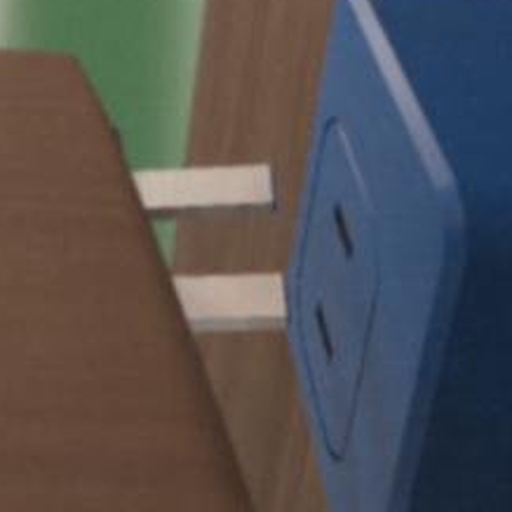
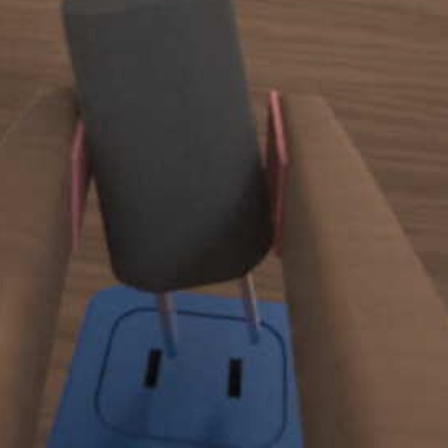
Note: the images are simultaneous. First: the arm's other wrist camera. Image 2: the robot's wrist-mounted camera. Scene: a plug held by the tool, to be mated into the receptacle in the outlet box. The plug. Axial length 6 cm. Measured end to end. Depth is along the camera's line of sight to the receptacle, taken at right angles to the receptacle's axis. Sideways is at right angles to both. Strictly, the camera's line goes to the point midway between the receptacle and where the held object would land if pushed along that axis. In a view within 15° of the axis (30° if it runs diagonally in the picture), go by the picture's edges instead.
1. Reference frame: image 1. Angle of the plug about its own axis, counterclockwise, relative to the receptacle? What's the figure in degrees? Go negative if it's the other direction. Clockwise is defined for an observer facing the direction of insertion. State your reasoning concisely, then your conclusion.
Across its tip, its midline runs from [274, 182] to [289, 306]
Matched to the receptacle, that would run from [275, 187] to [288, 301]
So it's rolled about 6° counterclockwise
=> 6

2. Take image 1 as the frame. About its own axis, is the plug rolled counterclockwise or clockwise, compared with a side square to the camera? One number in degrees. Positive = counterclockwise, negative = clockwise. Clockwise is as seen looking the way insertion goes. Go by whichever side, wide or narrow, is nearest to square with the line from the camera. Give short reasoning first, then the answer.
Across its tip, its midline runs from [274, 182] to [289, 306]
Square to the camera, that would run from [273, 171] to [290, 323]
So it's rolled about 36° clockwise
=> -36

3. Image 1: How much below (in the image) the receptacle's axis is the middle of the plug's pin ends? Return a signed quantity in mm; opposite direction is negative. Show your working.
Tip at [281, 245], receptacle at [333, 282]
Gap along the axis ≈ 5.3 mm
Pushed straight in, it lands at [334, 249]
Its miss has a component of 33.2 px toward the top of the picture
Scale that way ≈ 10.84 px/mm
Offset = 33.2 / 10.84 = 3.1 mm
=> -3.1

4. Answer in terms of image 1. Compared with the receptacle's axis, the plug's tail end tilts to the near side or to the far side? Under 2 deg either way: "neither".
far side

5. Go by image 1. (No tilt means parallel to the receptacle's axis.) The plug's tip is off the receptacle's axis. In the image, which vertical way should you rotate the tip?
Down
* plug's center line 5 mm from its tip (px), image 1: [231, 247]
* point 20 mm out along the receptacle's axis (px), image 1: [134, 267]
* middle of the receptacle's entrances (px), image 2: [193, 372]
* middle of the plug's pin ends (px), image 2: [214, 337]
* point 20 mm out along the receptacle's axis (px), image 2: [198, 260]
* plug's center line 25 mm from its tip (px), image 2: [185, 184]
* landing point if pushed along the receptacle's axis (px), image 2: [212, 366]

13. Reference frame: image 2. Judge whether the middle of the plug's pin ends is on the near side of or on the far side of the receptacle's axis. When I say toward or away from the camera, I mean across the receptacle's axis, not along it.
far side

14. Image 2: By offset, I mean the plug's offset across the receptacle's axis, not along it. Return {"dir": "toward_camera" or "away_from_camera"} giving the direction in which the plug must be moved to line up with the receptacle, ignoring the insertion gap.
{"dir": "toward_camera"}
